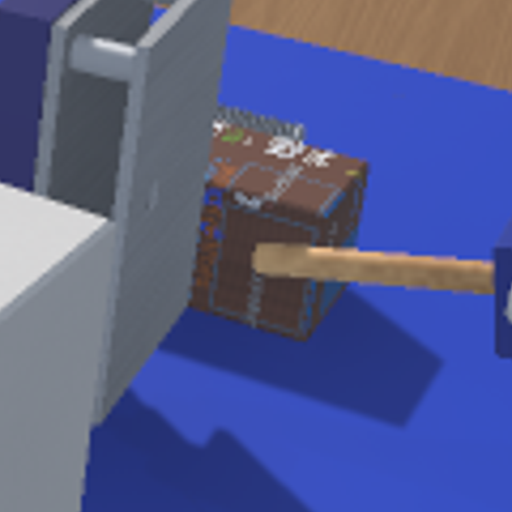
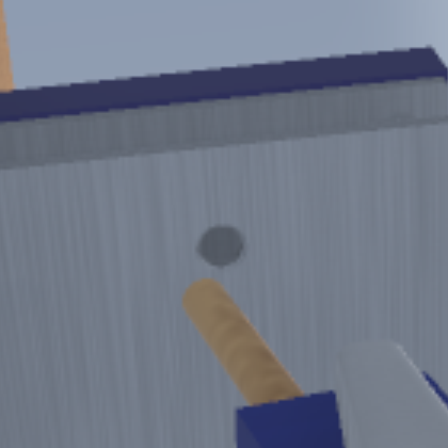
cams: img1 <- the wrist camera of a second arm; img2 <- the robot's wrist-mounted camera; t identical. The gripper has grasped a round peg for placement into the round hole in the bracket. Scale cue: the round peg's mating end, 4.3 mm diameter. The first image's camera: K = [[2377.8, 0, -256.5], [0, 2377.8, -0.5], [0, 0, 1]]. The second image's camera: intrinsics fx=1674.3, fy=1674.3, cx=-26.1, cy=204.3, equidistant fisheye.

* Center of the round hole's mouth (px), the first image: (152, 196)
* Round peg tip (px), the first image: (258, 257)
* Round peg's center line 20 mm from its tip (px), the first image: (403, 270)
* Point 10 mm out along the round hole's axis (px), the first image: (219, 215)
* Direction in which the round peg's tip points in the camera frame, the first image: [-0.87, -0.03, 0.49]
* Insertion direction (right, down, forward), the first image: [-0.88, -0.22, 0.41]
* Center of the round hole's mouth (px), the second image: (221, 248)
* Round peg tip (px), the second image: (204, 299)
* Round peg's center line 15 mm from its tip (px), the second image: (254, 369)
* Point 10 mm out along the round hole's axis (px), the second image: (232, 290)
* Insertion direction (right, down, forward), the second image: [0.03, -0.40, 0.92]
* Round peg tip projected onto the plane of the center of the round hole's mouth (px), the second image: (187, 226)
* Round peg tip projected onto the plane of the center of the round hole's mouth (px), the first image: (142, 225)
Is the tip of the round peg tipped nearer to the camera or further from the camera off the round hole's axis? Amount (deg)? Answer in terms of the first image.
6° further
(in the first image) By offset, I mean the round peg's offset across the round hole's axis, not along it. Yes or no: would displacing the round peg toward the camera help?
No
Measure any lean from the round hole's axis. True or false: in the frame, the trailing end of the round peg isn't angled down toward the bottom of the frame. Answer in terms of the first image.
True
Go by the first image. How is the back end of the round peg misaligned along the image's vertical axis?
Tilted up
